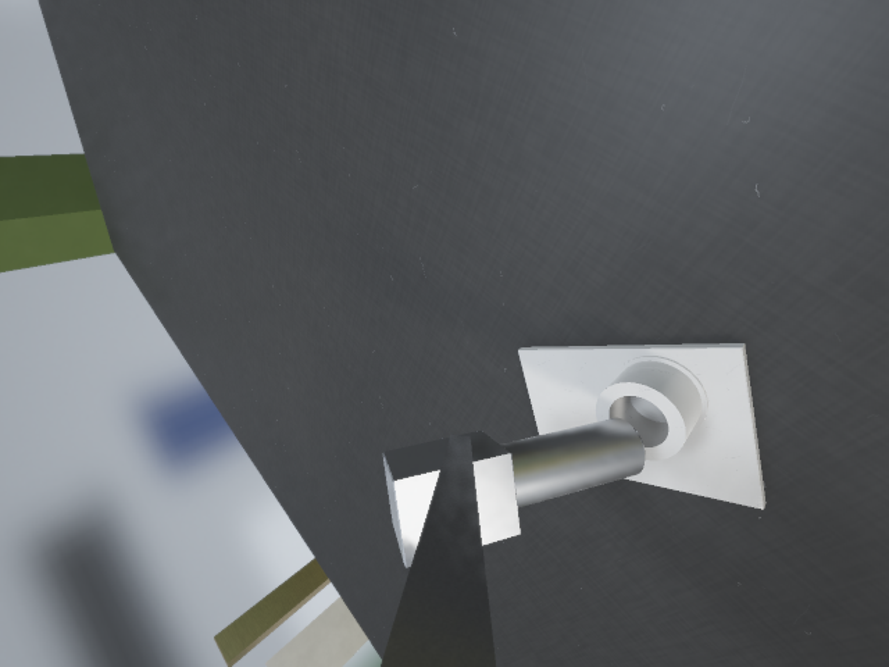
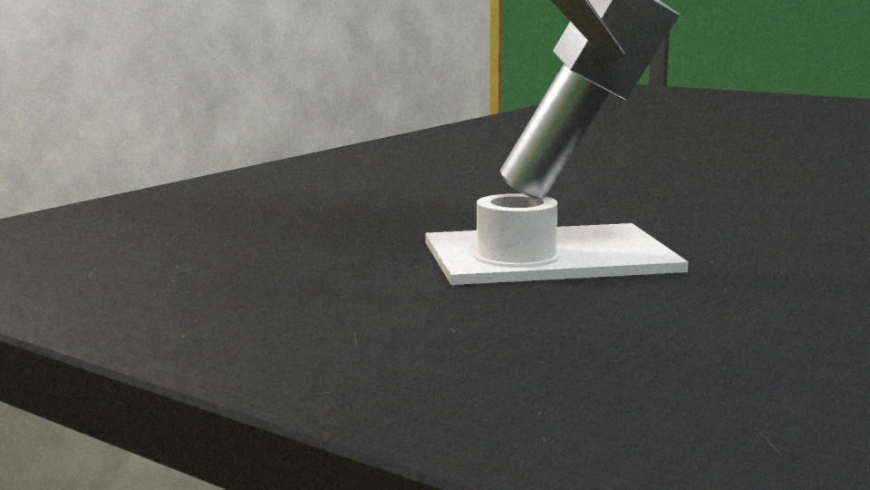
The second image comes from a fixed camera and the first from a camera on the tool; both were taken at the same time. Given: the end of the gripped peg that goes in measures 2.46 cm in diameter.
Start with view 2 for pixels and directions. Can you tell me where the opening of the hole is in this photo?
[517, 202]
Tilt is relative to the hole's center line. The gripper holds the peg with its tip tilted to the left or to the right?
The tip is tilted to the left.
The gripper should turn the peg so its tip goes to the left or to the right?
So the tip goes to the right.
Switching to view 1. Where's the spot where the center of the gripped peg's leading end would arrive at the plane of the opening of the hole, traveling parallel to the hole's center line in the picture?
[632, 438]
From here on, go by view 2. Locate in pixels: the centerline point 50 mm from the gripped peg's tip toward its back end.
[576, 95]
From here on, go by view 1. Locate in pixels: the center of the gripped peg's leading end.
[627, 445]
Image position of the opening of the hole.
[637, 421]
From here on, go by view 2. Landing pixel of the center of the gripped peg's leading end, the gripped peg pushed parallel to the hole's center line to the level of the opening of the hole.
[520, 197]
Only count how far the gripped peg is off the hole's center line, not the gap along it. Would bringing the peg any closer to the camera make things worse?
No
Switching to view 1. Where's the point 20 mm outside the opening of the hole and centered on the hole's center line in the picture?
[618, 445]
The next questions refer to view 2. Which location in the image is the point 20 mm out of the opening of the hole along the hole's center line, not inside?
[517, 159]
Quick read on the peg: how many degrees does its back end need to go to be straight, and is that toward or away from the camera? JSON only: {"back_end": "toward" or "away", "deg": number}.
{"back_end": "away", "deg": 4}
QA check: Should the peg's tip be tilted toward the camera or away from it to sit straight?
The tip should be tilted 4° toward the camera.
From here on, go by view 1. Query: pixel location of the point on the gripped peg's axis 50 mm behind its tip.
[523, 471]
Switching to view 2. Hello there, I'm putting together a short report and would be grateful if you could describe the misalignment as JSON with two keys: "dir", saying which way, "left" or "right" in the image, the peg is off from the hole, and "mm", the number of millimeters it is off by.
{"dir": "right", "mm": 1.6}
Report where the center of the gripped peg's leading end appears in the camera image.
[520, 186]
